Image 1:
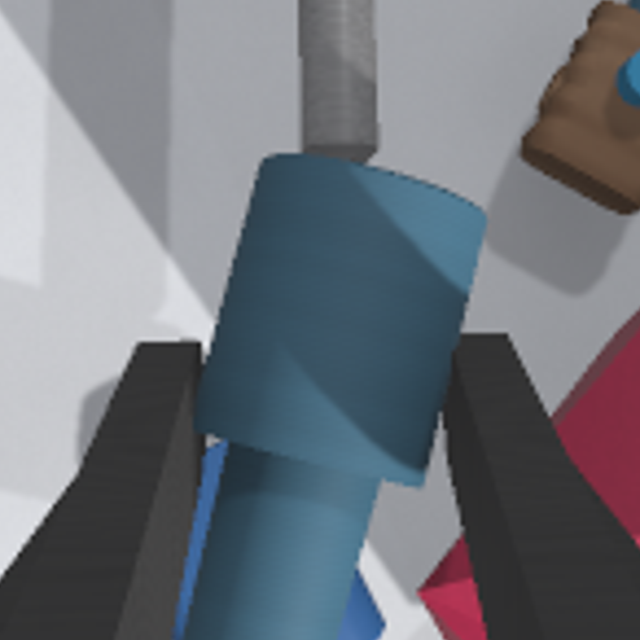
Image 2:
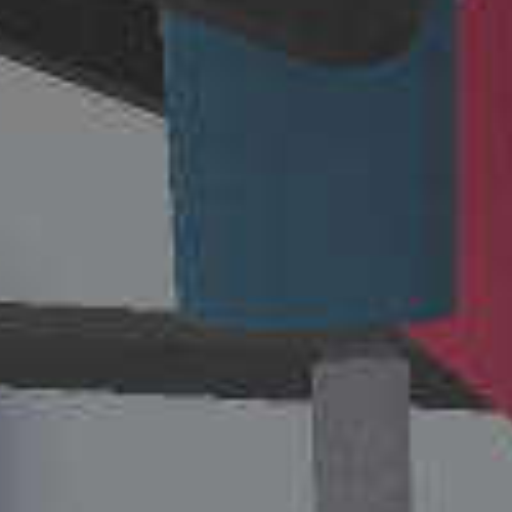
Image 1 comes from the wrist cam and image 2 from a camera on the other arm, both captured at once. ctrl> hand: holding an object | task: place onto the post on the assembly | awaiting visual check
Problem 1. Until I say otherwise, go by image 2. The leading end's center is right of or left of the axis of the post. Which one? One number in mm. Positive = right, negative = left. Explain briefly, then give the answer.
Leading end at [317, 315], post at [359, 347]
Gap along the axis ≈ 2.5 mm
Pushed straight on, it lands at [318, 354]
Its miss has a component of 41.4 px left
Scale that way ≈ 15.87 px/mm
Offset = 41.4 / 15.87 = 2.6 mm
Answer: -2.6
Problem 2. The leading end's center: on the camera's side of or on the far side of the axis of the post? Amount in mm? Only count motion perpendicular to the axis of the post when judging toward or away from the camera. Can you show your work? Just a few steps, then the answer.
Image 2: leading end at [317, 315], post at [359, 347]
Image 1: leading end at [374, 189], post at [340, 165]
Let g be the gap along the axis, d the offset away from image 2's camera, and s the offset to the right in image 2
s ≈ -2.6 mm
In image 2 it looks 2.0 mm out along the axis: 0.99 g - 0.16 d = 2.0
In image 1 it looks 2.6 mm across the axis (right is positive): 1.0 d = 2.6
Solving: g = 2.4 mm, d = 2.6 mm
Answer: 2.6 mm to the far side
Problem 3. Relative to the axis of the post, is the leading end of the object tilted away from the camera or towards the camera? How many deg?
16° away
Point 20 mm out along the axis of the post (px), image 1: [345, 424]
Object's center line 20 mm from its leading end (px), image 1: [307, 448]
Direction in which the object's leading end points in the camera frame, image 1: [0.24, -0.95, 0.18]
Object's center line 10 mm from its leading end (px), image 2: [313, 151]
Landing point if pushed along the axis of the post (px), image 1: [373, 157]
